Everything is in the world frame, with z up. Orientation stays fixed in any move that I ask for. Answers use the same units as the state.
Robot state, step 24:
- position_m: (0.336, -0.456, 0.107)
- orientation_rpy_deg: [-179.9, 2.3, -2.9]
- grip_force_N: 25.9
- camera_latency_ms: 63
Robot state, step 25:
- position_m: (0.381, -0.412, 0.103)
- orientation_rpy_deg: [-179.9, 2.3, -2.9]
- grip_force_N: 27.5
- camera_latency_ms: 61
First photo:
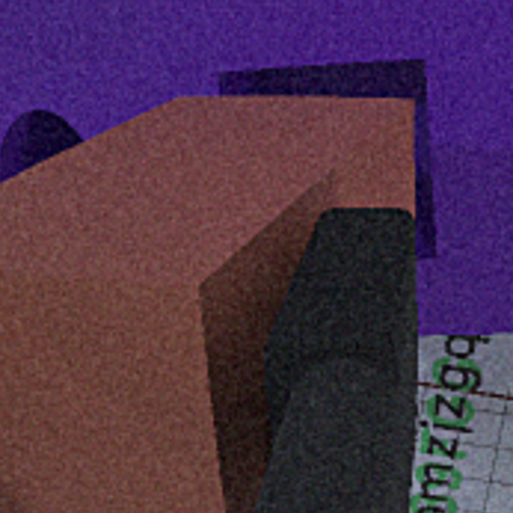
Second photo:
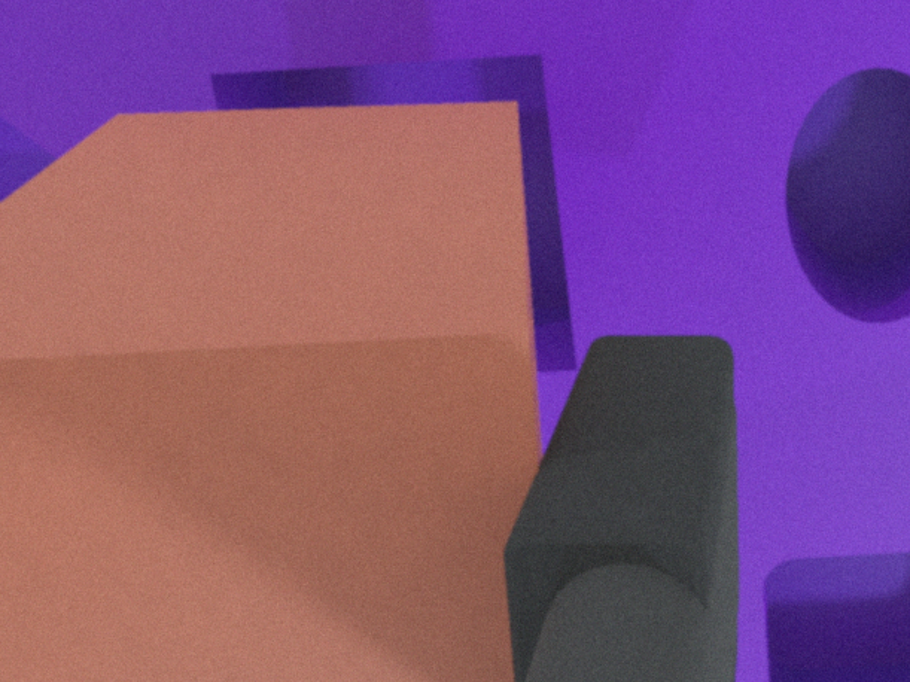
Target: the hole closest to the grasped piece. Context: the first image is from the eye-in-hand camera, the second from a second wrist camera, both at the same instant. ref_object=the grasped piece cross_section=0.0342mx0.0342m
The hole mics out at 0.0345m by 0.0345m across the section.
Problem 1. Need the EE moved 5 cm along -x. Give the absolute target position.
(0.331, -0.412, 0.103)
